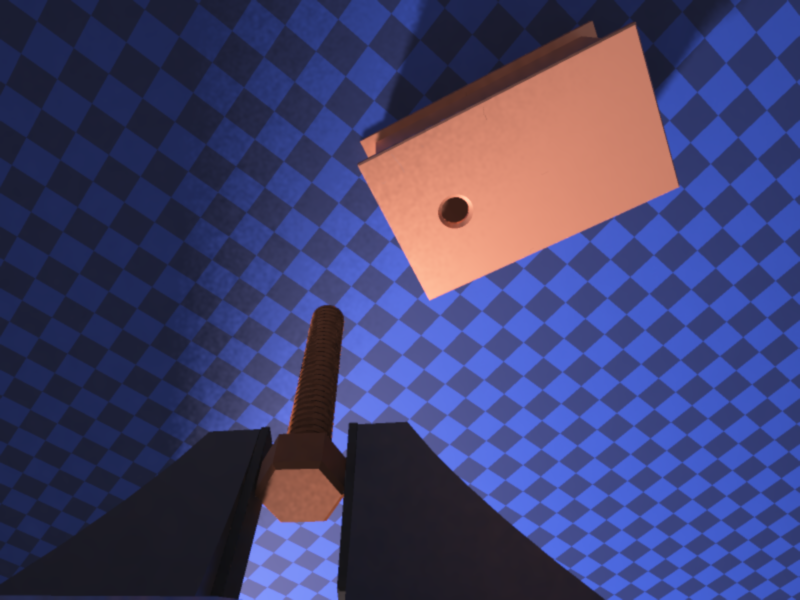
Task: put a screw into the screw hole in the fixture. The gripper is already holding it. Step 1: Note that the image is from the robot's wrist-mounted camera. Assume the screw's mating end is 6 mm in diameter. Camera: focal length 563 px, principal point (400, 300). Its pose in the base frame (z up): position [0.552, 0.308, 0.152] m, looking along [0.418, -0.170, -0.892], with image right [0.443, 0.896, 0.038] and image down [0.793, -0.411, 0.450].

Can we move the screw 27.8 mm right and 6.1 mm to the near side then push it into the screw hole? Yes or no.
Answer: Yes. It's already straight, so go ahead.
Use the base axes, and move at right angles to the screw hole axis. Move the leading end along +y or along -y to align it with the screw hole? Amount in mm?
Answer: 28.1 mm +y
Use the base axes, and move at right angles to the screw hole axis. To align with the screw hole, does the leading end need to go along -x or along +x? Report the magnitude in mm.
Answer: 4.4 mm +x
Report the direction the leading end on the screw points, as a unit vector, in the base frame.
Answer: [0.00, 0.00, -1.00]
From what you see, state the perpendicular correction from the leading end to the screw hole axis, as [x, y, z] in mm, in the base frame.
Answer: [4.4, 28.1, 0.0]
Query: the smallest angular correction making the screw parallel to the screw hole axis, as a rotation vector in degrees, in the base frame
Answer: [0, 0, 0]
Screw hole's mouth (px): (455, 211)
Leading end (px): (328, 318)
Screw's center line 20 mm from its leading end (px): (318, 382)
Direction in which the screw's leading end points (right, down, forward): [-0.04, -0.45, 0.89]
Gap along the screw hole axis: 34.6 mm
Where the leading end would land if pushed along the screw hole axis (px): (339, 248)
